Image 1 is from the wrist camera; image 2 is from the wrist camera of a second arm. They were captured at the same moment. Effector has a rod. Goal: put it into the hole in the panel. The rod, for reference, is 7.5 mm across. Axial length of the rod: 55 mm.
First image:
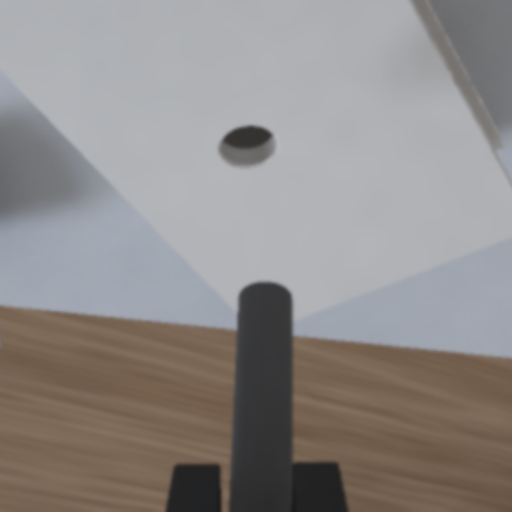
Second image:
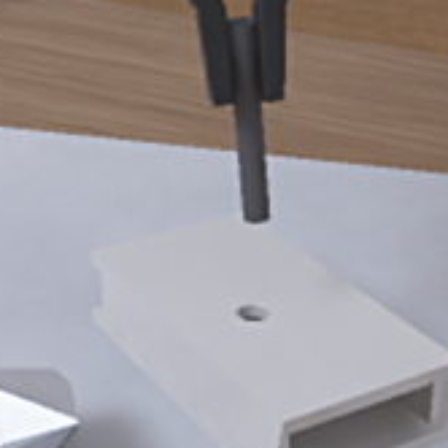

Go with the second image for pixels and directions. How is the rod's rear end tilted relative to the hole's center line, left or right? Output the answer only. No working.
Left

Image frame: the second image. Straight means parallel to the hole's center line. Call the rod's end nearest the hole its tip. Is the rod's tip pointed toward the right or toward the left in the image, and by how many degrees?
Toward the right, 6°
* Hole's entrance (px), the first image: x=248, y=147
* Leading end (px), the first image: x=265, y=298
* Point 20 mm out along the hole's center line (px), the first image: x=259, y=246
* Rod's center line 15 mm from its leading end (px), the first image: x=263, y=396
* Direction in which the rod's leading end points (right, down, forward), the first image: [0.02, -0.65, 0.76]
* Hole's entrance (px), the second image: x=253, y=312
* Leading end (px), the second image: x=256, y=217
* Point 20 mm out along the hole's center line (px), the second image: x=255, y=247
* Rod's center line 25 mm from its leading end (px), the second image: x=249, y=131
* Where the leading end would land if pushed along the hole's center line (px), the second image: x=253, y=312
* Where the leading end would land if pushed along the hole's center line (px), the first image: x=248, y=146

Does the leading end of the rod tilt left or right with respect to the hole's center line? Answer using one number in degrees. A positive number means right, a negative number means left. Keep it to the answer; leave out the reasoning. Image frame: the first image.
6

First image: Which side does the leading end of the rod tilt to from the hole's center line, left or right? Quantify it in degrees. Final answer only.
Right, 6°
